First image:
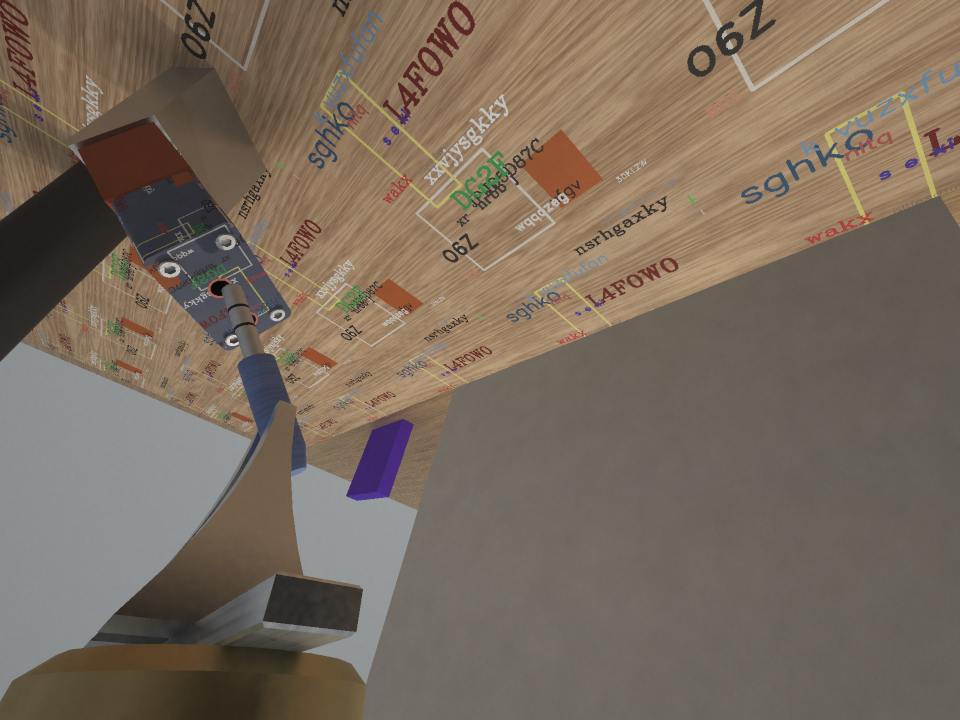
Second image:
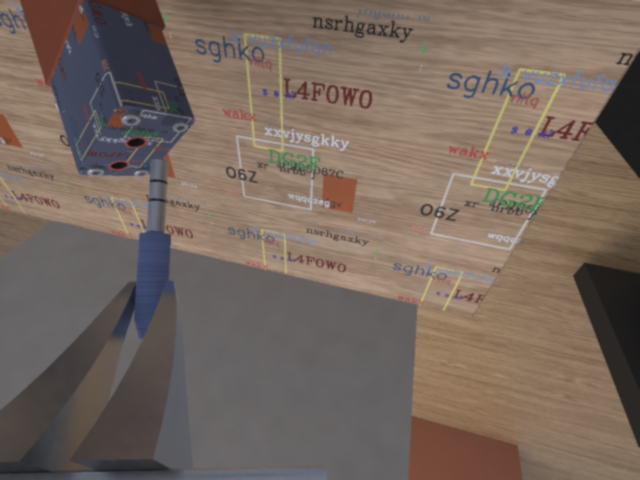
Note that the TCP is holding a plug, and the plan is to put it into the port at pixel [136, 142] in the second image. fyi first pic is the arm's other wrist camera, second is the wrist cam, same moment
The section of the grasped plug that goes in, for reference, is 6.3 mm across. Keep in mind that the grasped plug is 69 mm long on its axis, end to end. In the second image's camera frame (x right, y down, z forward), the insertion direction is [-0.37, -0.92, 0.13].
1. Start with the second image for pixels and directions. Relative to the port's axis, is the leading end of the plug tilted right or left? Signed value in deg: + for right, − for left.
+20
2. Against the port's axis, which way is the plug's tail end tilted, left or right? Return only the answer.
left
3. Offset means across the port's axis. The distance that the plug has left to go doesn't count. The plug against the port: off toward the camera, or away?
toward the camera
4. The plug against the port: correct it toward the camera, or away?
away
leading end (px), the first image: (231, 287)
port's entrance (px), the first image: (220, 288)
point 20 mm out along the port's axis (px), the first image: (241, 318)
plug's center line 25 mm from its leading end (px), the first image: (252, 349)
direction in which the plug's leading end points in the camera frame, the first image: [-0.44, -0.85, 0.28]
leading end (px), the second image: (159, 159)
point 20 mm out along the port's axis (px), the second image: (151, 187)
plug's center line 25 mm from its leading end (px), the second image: (156, 221)
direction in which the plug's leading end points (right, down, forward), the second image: [-0.01, -0.99, 0.14]
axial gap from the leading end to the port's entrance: 11.2 mm
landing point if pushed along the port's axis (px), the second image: (151, 135)
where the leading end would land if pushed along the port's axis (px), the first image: (219, 271)
